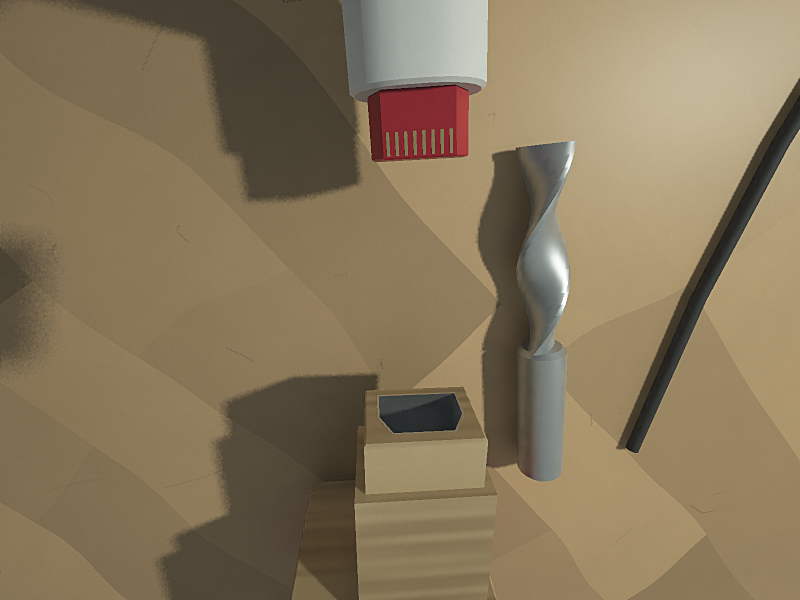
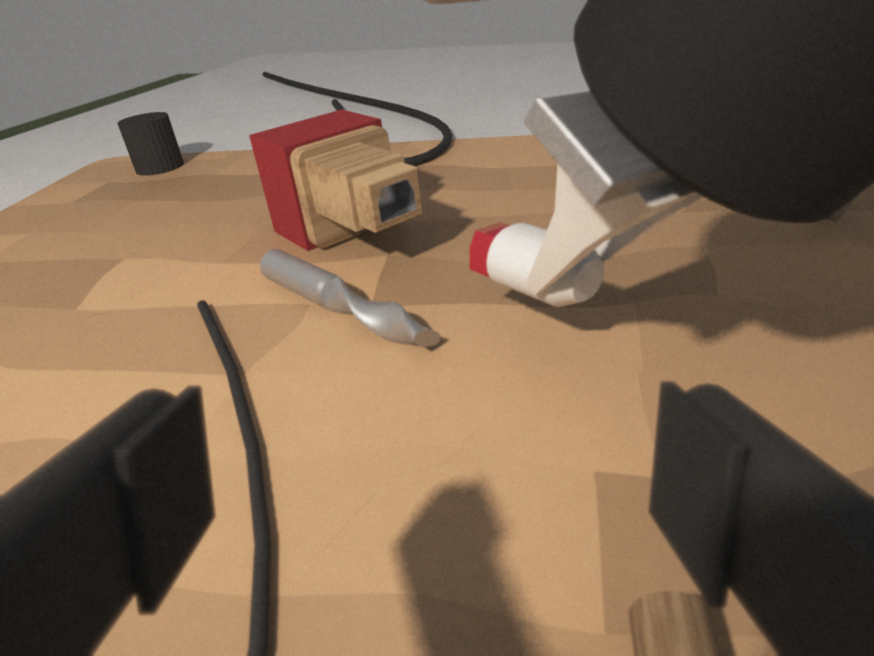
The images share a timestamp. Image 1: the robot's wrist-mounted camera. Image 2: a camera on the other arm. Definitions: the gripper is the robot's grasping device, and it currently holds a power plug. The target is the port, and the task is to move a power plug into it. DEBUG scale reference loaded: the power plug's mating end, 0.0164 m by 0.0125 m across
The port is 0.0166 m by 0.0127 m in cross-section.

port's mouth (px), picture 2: [396, 200]
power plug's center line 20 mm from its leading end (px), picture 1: [415, 22]
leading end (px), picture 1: [419, 159]
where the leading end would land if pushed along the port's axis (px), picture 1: [416, 401]

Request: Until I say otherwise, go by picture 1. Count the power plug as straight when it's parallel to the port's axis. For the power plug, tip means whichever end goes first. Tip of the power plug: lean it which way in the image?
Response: Left

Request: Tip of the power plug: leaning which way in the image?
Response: Right

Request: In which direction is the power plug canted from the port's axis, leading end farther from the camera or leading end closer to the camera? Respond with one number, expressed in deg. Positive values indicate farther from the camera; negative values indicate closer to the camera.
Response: 0
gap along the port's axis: 0.0483 m
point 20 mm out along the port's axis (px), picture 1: [422, 320]

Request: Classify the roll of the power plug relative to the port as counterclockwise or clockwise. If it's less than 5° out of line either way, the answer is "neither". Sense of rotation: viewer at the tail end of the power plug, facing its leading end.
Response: clockwise
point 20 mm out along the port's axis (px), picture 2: [430, 213]
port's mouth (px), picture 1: [420, 411]
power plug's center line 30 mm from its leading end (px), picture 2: [561, 270]
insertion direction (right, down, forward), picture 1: [0.00, 0.95, 0.32]
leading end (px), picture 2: [486, 244]

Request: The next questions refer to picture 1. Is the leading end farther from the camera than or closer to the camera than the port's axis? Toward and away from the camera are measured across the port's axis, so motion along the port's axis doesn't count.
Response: farther

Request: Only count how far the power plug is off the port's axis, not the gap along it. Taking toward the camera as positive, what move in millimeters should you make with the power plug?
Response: 3.7 mm
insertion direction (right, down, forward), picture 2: [-0.63, -0.37, 0.68]

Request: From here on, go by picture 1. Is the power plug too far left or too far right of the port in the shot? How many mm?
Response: Left, 0.9 mm
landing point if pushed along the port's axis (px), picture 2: [399, 209]
